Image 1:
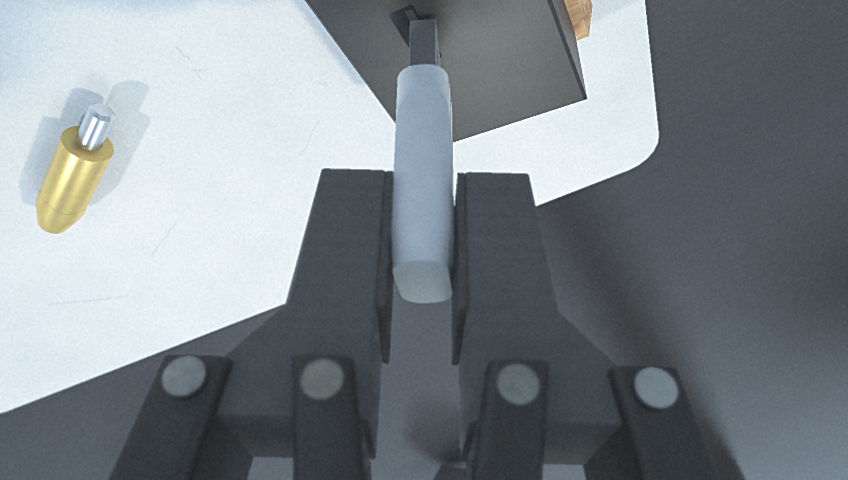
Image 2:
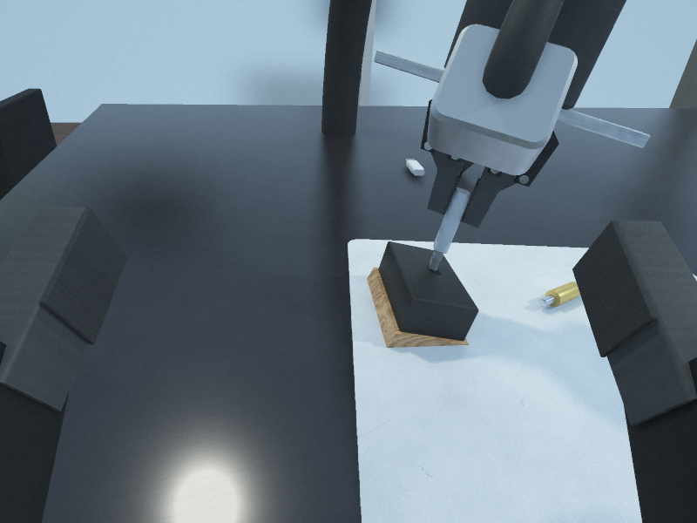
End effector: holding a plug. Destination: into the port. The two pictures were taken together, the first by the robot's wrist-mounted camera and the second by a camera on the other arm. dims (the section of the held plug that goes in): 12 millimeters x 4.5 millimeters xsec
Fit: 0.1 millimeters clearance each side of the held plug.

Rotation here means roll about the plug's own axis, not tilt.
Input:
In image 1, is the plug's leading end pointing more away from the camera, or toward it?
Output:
Away
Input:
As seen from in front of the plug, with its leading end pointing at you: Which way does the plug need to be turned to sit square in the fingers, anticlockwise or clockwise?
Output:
Anticlockwise
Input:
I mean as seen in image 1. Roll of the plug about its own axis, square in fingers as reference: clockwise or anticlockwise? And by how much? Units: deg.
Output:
7 degrees anticlockwise
